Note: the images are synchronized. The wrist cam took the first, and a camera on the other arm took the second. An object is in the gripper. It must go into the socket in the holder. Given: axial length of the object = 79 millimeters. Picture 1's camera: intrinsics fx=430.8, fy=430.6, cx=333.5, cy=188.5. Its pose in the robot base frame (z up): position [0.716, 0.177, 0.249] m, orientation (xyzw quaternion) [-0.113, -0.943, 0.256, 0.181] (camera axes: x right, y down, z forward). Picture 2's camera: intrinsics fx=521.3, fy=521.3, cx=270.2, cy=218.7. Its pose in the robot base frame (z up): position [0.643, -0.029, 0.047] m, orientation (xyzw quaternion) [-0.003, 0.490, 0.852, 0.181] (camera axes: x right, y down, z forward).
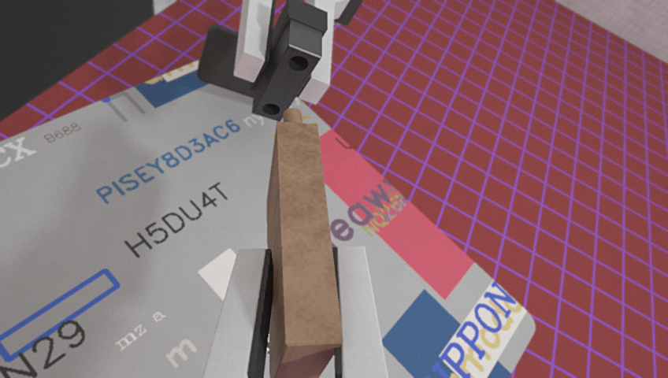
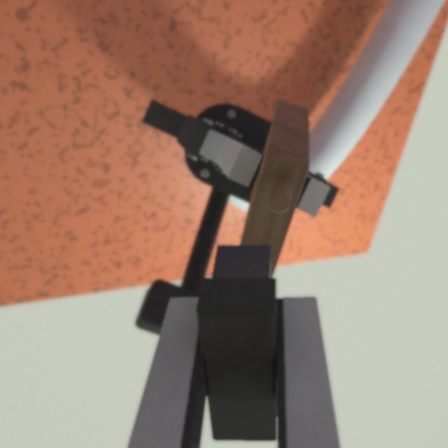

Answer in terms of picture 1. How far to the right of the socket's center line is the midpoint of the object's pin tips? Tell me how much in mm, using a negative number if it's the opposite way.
2.5
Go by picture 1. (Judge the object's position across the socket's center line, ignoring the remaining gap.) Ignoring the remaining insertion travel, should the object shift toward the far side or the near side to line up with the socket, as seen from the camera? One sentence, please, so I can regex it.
It should shift toward the near side.
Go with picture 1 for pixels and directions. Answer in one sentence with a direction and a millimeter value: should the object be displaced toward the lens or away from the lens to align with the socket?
It should be displaced 5.1 mm toward the lens.
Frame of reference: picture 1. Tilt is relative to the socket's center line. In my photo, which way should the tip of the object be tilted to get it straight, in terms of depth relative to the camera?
Toward the camera
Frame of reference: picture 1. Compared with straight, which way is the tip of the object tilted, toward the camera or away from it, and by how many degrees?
Away from the camera, 6°
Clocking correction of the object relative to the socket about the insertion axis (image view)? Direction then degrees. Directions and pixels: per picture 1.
CW 16 deg
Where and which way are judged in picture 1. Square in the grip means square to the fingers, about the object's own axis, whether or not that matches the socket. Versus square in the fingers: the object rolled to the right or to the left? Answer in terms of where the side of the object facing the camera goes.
right
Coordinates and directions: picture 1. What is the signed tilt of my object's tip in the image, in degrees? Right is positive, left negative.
-5°
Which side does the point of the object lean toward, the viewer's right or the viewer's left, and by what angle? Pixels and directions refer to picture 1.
The viewer's left, 5°
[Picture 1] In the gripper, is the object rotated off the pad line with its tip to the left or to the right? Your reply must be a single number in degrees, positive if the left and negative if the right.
5
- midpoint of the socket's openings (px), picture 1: (284, 88)
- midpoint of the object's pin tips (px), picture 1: (287, 140)
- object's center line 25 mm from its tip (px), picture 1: (291, 197)
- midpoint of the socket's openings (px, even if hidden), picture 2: (247, 306)
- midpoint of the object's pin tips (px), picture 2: (265, 245)
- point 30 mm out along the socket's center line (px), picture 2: (253, 236)
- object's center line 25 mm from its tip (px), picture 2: (271, 207)
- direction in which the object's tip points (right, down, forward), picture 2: [-0.06, 0.44, -0.89]
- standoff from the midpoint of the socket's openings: 20.4 mm
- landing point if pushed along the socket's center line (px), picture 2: (262, 294)
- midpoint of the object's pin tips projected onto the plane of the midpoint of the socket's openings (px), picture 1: (290, 97)
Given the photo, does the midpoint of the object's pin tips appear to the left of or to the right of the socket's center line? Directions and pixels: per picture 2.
right
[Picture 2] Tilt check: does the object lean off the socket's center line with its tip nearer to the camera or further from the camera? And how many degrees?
7° nearer
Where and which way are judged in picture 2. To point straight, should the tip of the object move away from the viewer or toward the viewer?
away
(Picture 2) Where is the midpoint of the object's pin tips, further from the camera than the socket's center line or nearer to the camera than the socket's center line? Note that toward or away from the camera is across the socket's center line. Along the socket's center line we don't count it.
nearer
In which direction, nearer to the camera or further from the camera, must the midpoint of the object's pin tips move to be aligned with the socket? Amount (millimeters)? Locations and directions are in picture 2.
4.2 mm further
